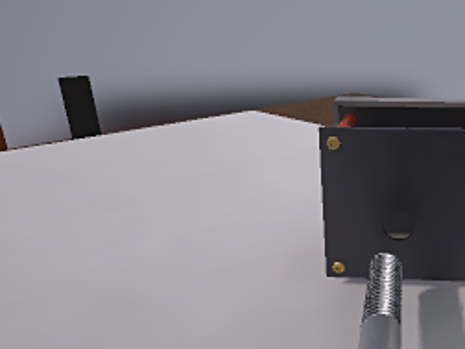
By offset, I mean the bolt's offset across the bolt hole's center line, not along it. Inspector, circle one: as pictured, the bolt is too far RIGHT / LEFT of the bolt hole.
Left

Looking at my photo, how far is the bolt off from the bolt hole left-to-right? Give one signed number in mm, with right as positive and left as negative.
-3.0 mm

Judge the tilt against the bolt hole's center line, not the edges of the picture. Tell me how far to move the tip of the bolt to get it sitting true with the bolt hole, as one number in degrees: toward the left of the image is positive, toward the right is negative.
-2°

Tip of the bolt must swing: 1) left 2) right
2

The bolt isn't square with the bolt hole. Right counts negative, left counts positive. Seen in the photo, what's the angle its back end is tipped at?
-2°

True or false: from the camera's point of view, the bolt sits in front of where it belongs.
False
